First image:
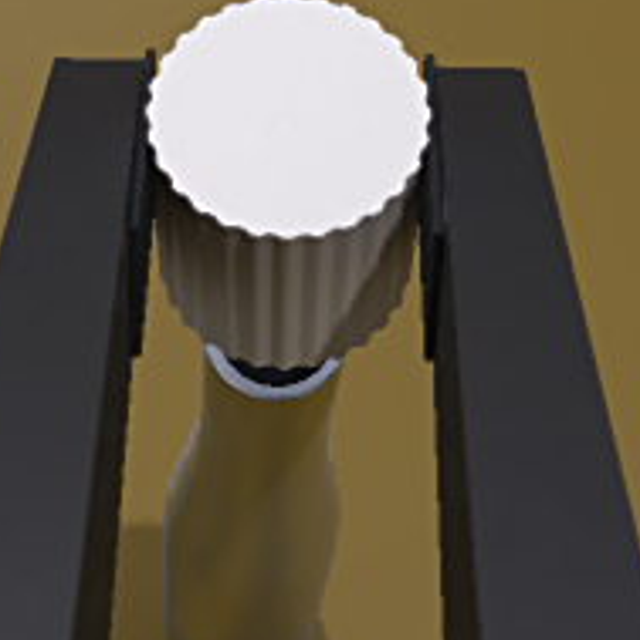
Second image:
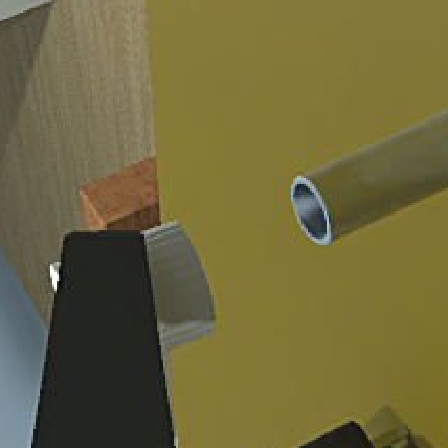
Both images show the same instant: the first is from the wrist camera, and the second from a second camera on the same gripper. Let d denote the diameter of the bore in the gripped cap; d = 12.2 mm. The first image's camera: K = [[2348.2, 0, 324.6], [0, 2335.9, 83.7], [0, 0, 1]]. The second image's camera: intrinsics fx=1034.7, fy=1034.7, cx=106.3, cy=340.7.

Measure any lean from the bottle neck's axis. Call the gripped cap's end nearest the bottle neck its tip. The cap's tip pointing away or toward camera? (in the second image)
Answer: toward

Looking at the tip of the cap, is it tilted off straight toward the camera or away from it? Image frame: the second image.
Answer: Toward

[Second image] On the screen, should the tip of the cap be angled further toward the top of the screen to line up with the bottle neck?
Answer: Yes

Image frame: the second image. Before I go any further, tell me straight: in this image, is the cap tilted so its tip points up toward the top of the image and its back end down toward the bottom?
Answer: No

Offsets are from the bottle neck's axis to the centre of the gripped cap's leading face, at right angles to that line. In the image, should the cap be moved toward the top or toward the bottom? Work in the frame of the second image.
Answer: Top

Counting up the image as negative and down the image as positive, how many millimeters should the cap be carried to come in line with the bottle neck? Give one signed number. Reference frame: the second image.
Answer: -1.6 mm
